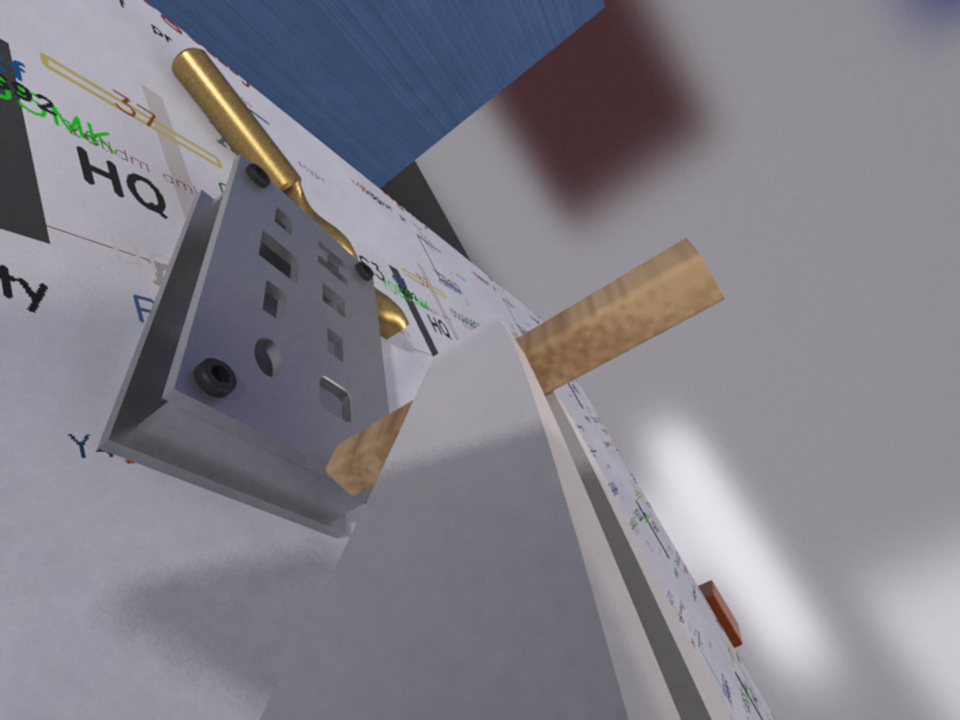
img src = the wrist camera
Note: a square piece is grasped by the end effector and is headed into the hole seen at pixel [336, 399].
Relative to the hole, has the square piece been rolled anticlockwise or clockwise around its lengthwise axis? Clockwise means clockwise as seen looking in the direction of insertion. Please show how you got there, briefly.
Across its leading end, its midline runs from (331, 455) to (361, 483)
Matched to the hole, that would run from (330, 462) to (362, 476)
So it's rolled about 22° clockwise
=> Clockwise

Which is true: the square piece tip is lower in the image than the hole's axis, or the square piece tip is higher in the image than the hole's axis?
Lower

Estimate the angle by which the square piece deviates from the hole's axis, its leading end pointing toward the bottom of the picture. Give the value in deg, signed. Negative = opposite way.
-2

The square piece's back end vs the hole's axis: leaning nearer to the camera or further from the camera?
Nearer

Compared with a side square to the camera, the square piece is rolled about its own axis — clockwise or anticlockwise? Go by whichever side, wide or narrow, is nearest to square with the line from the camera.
Anticlockwise

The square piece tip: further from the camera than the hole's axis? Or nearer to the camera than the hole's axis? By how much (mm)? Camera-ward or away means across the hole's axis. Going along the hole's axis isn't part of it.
Nearer, 15.7 mm

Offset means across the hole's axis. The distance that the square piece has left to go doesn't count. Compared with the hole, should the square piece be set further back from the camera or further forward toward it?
Further back
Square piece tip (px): (346, 469)
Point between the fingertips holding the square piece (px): (491, 366)
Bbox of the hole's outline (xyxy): [320, 374, 352, 424]
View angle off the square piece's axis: 50°
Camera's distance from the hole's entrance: 11.6 cm
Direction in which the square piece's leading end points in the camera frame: [-0.80, 0.48, 0.37]
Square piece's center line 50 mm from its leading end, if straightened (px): (574, 326)
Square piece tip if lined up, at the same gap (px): (346, 392)
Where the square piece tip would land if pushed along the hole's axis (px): (335, 476)
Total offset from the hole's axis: 20.4 mm
